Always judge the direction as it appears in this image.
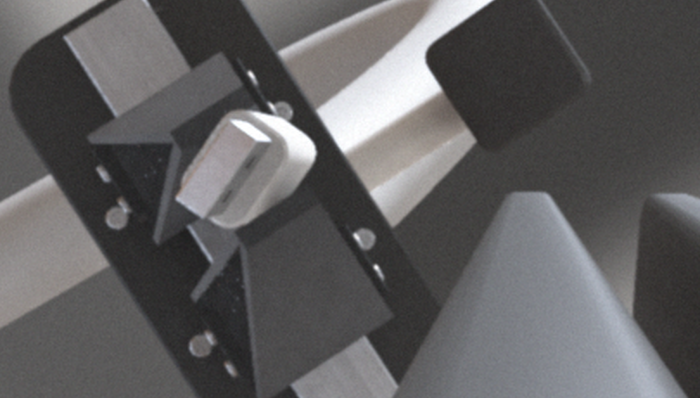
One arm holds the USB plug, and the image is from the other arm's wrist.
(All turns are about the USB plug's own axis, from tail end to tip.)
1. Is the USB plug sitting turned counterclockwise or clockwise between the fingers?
Counterclockwise
